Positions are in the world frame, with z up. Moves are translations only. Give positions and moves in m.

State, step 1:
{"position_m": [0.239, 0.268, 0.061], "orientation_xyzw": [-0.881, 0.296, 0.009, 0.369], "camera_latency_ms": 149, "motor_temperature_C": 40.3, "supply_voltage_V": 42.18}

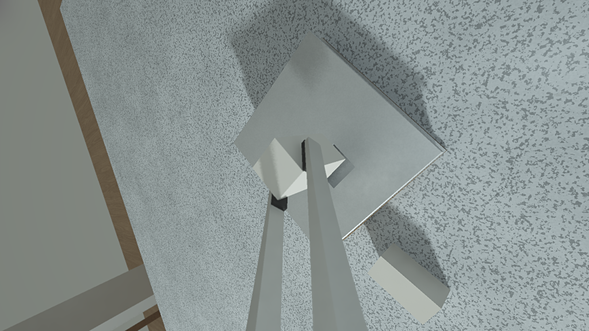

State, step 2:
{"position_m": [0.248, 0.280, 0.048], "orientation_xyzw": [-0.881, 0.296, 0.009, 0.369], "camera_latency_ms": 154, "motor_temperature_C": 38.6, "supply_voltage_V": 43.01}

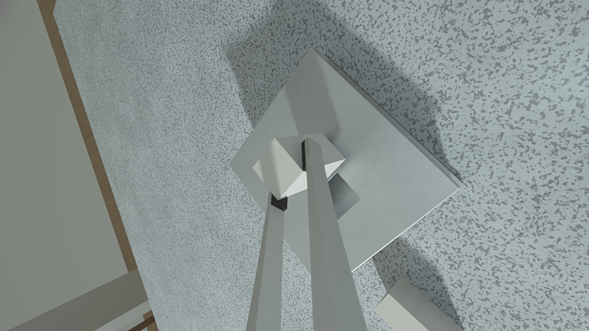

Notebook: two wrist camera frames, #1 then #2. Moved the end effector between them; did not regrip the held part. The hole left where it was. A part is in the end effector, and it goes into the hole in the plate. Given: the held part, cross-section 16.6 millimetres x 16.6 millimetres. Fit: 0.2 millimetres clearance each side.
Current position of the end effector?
[0.248, 0.280, 0.048]
